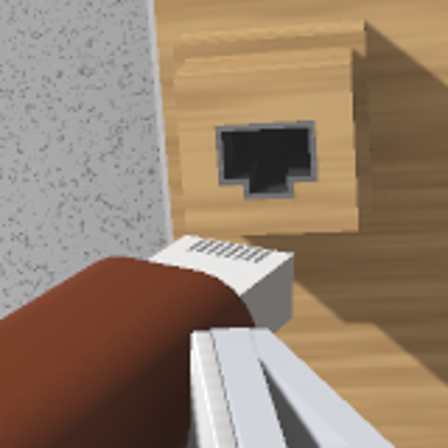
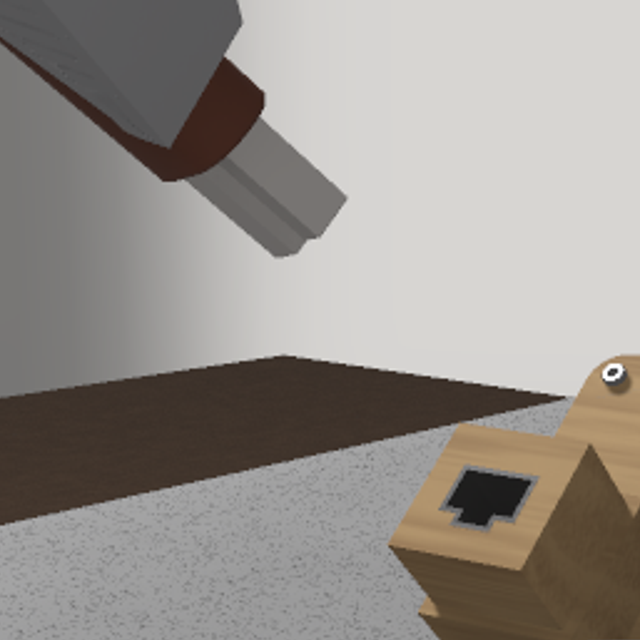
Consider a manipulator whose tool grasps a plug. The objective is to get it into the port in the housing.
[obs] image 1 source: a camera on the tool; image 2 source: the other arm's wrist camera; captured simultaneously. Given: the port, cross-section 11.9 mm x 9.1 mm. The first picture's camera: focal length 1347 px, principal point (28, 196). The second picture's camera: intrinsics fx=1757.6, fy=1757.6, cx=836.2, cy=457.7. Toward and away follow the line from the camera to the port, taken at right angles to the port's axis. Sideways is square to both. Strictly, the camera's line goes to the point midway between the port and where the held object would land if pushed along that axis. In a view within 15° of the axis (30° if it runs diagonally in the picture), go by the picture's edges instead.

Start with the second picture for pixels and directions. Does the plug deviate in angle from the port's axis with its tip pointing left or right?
right

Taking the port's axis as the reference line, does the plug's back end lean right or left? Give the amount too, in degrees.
left, 14°

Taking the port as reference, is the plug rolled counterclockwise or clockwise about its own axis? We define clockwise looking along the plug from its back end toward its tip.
clockwise

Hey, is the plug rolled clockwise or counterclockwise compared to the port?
clockwise

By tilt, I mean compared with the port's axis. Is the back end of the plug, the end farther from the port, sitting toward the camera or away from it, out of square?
Away from it

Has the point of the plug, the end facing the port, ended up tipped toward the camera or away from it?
Toward the camera

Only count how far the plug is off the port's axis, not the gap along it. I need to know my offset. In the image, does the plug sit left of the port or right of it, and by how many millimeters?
Right of it, 0.8 mm

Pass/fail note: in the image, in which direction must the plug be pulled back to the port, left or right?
Left
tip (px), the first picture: (239, 274)
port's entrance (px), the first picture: (266, 153)
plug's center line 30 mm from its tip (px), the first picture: (77, 394)
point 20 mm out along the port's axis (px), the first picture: (255, 189)
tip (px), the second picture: (311, 223)
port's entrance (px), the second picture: (489, 493)
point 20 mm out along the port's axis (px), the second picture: (430, 408)
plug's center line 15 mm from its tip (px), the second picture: (216, 140)
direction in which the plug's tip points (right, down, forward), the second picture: [0.58, 0.59, 0.56]
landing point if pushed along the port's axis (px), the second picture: (495, 492)
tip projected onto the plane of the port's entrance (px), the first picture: (272, 150)

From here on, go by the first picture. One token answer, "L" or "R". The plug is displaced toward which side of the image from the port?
R
